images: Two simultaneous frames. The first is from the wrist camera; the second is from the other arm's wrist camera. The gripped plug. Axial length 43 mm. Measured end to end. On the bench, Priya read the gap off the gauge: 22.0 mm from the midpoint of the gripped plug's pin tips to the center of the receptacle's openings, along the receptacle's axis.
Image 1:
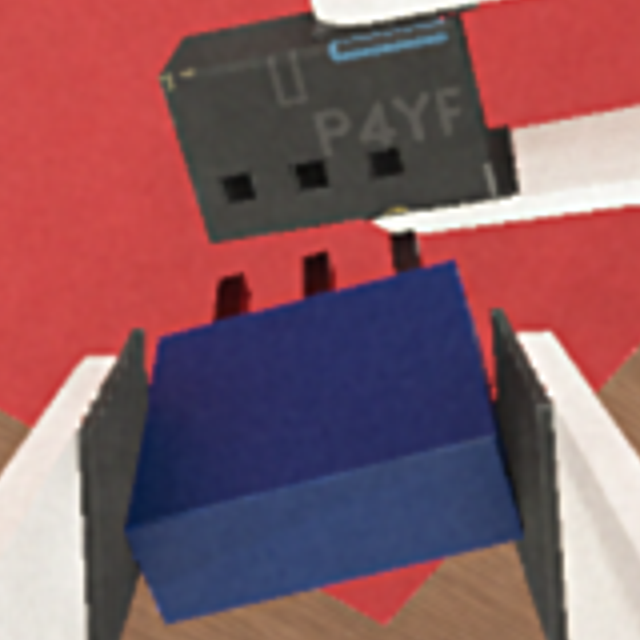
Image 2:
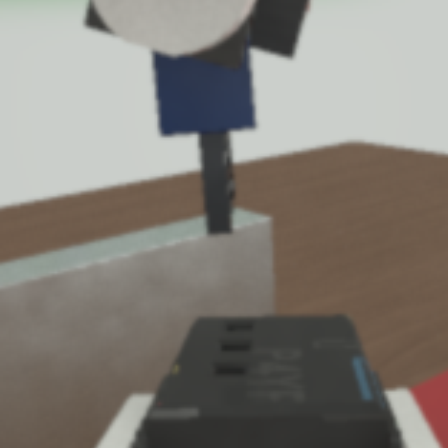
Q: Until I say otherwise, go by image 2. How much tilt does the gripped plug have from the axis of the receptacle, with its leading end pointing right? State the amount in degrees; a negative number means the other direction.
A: 4

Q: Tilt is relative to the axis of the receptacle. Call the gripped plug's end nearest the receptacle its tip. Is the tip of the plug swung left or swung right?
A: It's swung right.

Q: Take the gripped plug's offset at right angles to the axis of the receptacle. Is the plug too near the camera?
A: Yes

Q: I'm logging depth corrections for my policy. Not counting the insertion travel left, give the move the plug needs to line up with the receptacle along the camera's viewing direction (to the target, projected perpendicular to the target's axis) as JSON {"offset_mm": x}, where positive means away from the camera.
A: {"offset_mm": 3}

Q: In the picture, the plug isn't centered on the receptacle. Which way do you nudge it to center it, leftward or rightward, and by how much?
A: Rightward, 1 mm

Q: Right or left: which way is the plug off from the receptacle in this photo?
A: It's off to the left.

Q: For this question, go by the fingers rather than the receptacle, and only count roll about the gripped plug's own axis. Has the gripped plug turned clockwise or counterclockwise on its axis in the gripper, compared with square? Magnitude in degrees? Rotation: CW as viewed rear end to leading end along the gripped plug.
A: 13 degrees counterclockwise

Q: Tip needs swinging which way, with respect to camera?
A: Toward the camera.

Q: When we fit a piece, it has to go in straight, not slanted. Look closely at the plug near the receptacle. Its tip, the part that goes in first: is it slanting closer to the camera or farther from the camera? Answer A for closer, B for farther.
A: B
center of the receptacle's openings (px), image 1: (311, 178)
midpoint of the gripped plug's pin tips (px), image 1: (319, 263)
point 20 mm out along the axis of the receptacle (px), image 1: (294, 252)
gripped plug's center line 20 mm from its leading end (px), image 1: (321, 368)
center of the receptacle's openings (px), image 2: (234, 345)
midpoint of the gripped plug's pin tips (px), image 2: (223, 212)
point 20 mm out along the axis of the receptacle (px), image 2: (231, 222)
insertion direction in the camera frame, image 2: [0.03, 1.00, -0.03]
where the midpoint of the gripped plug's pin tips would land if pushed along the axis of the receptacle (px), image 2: (226, 351)
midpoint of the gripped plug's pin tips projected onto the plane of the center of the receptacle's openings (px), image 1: (334, 180)
